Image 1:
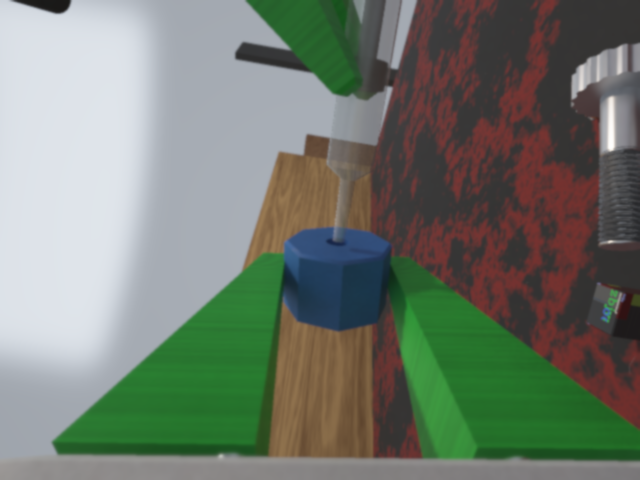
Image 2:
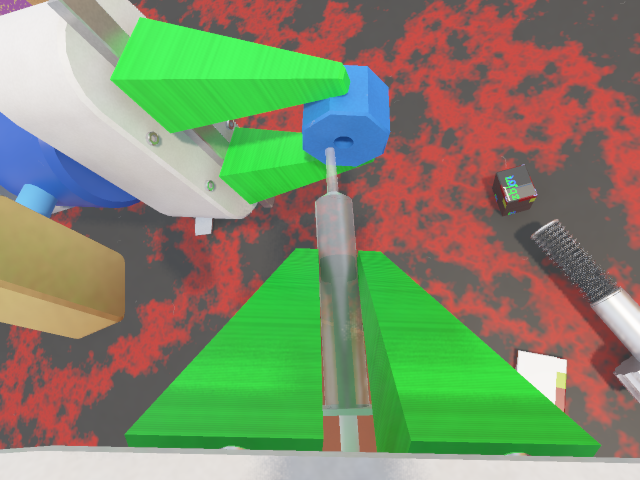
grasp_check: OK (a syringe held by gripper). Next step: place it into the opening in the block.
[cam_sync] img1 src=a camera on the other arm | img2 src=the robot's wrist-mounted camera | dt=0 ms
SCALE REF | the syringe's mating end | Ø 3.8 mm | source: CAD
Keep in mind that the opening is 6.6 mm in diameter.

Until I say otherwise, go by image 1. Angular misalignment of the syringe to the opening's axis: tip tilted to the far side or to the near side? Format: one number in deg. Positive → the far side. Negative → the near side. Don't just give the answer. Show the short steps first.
If it were straight, the syringe would be seen about 71° from end-on
It's seen about 75° from end-on
Its rear end leans 75 - 71 = 4° to the far side, so its tip points to the near side
Answer: -4
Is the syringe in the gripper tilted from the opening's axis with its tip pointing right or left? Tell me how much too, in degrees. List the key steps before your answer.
Tip at (338,240)
50 mm back along its center line: (370,35)
If it were straight, that would be at (351,30)
The difference has a component of 19.3 px right
At about 4.39 px/mm, that's 19.3 / 4.39 = 4.4 mm
Its rear end leans asin(4.4 / 50) = 5° that way, so its tip points left
Answer: left, 5°
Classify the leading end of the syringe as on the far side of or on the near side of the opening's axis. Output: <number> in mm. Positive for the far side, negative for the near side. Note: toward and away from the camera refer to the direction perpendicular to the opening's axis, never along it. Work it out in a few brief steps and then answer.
Image 1: tip at (338,240), opening at (337,241)
Image 2: tip at (330,149), opening at (343,142)
Let g be the gap along the axis, d the offset away from image 1's camera, and s the offset to the right in image 1
s ≈ 0.2 mm
In image 1 it looks 0.3 mm out along the axis: 0.94 g + 0.33 d = 0.3
In image 2 it looks -4.5 mm across the axis (right is positive): 0.97 d + 0.22 s = -4.5
Solving: g = 2.0 mm, d = -4.7 mm
Answer: -4.7
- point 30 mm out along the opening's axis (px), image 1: (344,130)
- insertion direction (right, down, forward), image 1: [-0.04, 0.94, 0.33]
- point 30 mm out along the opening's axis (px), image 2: (342,223)
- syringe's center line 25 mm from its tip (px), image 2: (334,218)
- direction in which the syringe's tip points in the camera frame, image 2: [-0.05, -0.94, 0.33]
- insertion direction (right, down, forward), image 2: [0.04, -0.92, 0.39]
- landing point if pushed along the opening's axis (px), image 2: (330,144)
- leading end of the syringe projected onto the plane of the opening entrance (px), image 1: (338,247)
